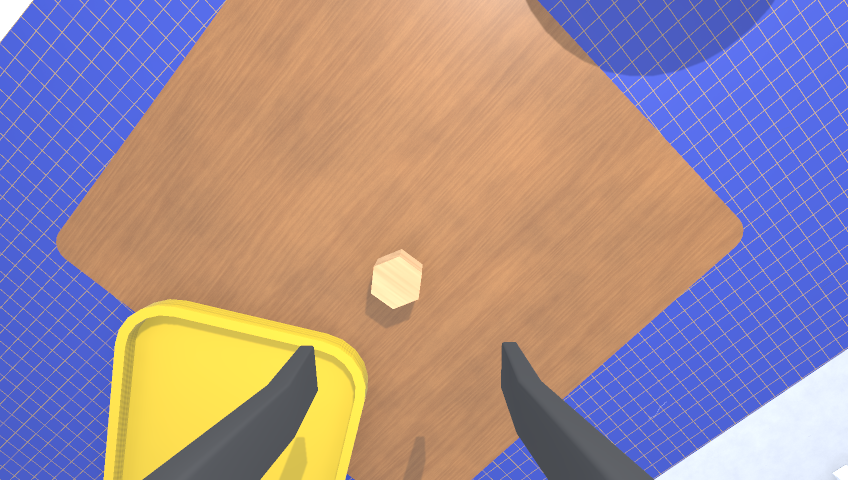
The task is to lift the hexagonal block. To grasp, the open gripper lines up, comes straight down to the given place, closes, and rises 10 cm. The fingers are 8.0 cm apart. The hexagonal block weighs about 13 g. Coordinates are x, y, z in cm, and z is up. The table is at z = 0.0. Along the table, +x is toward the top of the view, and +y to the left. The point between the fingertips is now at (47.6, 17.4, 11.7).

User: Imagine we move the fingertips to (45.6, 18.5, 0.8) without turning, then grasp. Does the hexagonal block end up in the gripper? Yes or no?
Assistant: No

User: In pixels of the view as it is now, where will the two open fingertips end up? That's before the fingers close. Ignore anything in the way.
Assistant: (347, 311) and (455, 309)

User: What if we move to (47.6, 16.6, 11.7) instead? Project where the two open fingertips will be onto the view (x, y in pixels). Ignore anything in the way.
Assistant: (333, 369) and (519, 366)

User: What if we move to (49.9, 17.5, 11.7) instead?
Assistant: (310, 320) and (501, 316)

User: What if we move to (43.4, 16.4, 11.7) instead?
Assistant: (342, 453) and (518, 450)

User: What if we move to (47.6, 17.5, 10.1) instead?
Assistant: (323, 351) and (491, 348)

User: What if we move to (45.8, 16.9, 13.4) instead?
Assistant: (317, 436) and (521, 433)

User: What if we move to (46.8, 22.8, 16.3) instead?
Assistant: (100, 473) and (355, 470)

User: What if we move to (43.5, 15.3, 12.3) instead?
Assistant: (364, 463) and (548, 460)

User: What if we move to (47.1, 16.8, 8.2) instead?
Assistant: (346, 340) and (497, 337)
